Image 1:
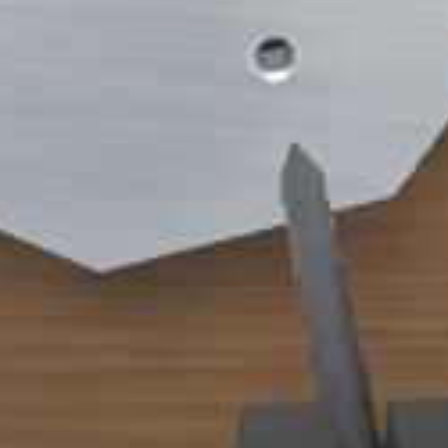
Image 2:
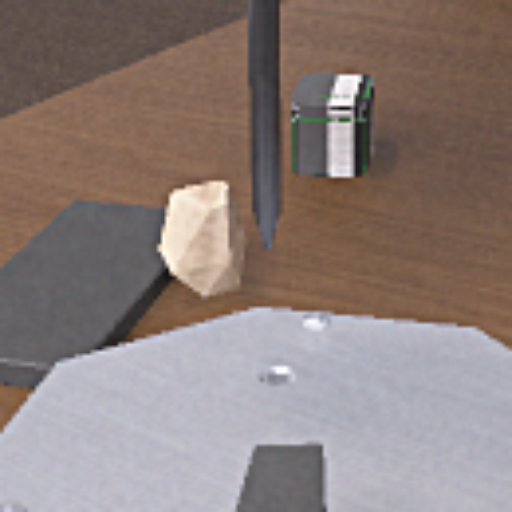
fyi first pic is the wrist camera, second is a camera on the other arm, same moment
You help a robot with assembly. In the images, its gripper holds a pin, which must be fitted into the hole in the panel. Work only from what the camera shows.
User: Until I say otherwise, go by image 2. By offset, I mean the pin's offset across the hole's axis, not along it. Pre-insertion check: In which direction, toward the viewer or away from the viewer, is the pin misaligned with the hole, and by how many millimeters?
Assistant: Toward the viewer, 2.2 mm
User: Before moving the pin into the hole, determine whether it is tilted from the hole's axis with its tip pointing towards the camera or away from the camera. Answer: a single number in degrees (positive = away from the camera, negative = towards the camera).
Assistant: -0.1
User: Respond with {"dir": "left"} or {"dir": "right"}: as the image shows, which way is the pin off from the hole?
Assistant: {"dir": "left"}
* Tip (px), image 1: [294, 143]
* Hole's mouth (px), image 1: [274, 57]
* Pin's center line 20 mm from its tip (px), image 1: [315, 249]
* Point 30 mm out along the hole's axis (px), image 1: [301, 193]
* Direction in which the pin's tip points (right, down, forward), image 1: [-0.02, -0.53, 0.85]
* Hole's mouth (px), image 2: [277, 375]
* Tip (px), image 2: [267, 250]
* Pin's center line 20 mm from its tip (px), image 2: [265, 129]
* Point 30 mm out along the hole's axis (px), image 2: [274, 208]
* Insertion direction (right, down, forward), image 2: [0.01, 0.92, 0.40]
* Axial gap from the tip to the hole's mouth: 23.8 mm
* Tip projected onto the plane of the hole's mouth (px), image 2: [270, 382]
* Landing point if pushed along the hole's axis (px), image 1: [273, 40]
